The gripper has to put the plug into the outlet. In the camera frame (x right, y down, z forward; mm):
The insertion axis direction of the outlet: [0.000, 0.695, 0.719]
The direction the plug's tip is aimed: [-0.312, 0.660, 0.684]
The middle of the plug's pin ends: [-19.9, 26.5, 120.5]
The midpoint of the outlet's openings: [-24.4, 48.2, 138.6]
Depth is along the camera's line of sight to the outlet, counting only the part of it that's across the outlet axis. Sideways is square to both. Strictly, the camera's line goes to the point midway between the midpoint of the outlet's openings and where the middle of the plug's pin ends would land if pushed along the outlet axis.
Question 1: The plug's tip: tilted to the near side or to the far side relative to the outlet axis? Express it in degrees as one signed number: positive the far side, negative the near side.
+6
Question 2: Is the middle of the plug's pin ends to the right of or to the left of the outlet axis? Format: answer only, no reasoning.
Right
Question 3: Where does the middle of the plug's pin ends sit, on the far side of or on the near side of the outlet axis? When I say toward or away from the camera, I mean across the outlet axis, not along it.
Far side
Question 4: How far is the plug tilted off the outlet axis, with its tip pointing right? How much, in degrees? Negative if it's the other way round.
-17
